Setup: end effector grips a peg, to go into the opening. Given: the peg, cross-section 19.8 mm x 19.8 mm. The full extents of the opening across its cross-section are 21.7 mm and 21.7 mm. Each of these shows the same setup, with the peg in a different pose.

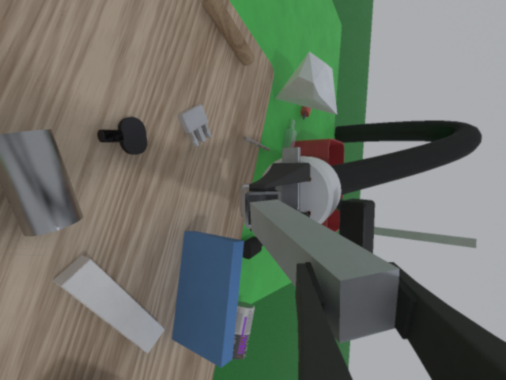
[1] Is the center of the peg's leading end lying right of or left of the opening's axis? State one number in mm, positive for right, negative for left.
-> 0
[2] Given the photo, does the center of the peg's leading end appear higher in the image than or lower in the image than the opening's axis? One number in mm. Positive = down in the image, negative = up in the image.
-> +2
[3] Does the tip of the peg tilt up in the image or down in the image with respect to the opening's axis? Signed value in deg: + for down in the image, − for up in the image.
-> -3
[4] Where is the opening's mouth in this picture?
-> (263, 209)

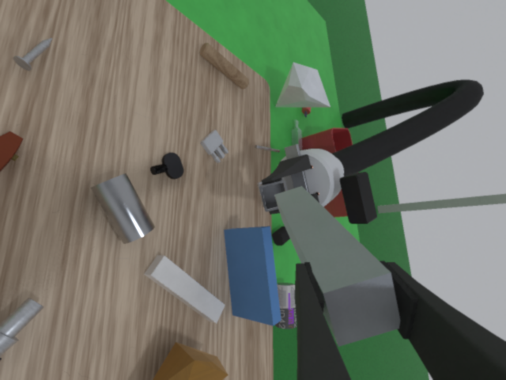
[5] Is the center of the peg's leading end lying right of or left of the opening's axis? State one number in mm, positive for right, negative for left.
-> +5
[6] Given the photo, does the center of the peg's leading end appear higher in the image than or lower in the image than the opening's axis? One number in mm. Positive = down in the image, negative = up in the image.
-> -2
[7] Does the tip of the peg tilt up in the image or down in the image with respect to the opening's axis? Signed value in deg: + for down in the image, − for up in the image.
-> -10
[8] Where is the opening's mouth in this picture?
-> (275, 196)
